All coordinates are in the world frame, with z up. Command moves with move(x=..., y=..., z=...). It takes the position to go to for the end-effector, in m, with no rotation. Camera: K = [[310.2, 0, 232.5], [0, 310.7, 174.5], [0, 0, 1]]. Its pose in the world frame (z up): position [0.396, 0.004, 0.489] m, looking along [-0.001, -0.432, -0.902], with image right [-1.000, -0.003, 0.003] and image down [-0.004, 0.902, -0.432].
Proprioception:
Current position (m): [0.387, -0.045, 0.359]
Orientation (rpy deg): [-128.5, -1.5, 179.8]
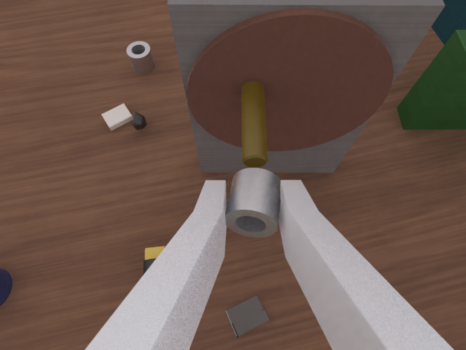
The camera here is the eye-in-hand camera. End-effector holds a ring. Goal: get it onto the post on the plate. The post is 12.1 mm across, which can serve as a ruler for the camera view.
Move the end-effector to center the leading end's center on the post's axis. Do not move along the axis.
move(x=0.388, y=-0.045, z=0.360)
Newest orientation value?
[-128.5, -1.5, 179.8]
